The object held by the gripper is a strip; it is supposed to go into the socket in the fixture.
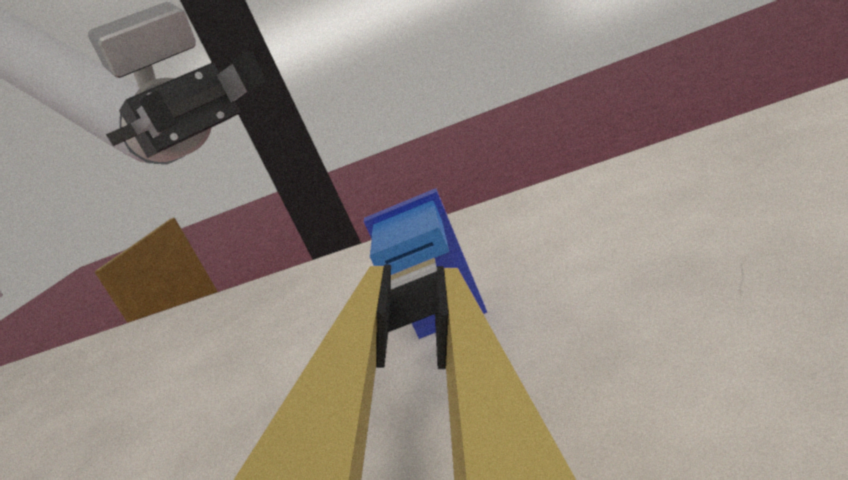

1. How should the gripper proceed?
It's lined up and straight, so push it straight in.

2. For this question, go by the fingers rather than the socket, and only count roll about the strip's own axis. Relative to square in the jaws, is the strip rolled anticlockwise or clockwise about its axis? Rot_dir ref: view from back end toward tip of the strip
Anticlockwise

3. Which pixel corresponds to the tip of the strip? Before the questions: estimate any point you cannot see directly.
(410, 268)

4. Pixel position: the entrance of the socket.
(409, 253)

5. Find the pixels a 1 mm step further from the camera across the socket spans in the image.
3.1

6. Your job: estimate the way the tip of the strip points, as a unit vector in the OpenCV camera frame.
[-0.04, -0.33, 0.94]

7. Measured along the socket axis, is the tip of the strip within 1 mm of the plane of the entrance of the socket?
No

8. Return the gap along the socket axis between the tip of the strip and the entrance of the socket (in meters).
0.012

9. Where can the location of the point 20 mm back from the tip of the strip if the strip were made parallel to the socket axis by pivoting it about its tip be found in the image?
(412, 297)

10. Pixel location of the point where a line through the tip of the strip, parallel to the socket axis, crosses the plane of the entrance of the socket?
(409, 254)
